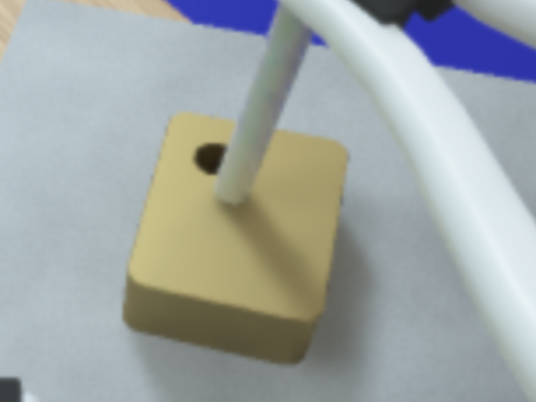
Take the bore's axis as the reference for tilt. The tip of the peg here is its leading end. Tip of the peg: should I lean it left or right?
Right.
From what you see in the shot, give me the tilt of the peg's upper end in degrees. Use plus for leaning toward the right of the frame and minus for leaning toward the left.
6°
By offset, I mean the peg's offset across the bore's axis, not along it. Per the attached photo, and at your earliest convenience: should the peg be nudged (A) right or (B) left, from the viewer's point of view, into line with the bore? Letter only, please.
B
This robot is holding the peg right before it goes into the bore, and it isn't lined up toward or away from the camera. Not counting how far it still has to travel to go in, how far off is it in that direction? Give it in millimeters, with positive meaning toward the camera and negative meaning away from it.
+7.2 mm
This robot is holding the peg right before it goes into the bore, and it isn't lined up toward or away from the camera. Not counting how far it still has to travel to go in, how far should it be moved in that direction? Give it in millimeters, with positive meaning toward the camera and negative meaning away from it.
-7.2 mm
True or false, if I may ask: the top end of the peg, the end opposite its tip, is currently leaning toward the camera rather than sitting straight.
False
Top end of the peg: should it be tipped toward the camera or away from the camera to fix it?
toward
